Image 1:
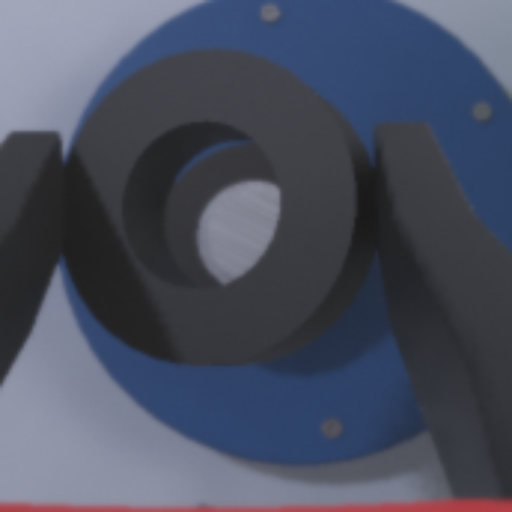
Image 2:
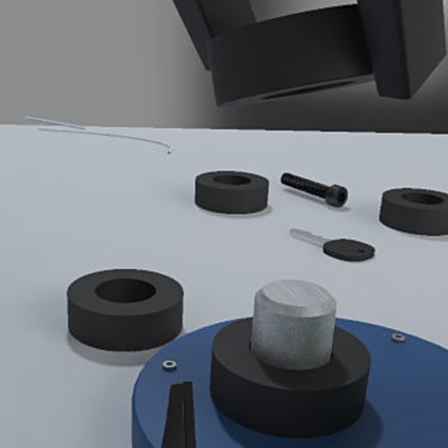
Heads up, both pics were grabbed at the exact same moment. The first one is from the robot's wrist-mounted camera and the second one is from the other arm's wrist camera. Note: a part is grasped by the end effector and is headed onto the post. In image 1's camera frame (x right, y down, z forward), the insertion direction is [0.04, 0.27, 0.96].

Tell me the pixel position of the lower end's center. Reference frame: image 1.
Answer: (236, 217)

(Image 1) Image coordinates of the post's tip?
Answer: (253, 235)

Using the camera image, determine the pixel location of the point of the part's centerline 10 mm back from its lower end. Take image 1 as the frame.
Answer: (209, 208)

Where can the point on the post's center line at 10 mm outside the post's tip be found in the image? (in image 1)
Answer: (250, 229)

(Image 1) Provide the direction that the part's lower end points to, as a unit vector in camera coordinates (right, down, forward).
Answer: [0.33, 0.26, 0.91]

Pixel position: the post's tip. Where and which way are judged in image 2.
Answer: (296, 292)

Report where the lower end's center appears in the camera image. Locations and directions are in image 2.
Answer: (307, 90)

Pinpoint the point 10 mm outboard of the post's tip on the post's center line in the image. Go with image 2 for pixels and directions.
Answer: (299, 255)

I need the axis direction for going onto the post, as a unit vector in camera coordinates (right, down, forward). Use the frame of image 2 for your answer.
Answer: [-0.03, 0.92, 0.38]

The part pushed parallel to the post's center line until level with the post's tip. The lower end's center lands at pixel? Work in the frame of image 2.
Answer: (287, 295)

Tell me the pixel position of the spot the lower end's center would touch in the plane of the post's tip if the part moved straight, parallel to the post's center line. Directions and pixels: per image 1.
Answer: (251, 251)

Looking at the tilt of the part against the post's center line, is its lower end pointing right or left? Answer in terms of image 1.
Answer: Right

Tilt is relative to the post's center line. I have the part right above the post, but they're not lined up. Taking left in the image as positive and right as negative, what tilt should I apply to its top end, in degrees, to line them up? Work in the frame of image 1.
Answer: -17.0°

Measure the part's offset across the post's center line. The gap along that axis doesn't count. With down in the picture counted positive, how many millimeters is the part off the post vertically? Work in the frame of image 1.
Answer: 3 mm

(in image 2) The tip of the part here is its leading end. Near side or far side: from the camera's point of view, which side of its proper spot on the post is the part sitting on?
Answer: Near side

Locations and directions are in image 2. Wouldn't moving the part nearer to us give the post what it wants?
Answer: No
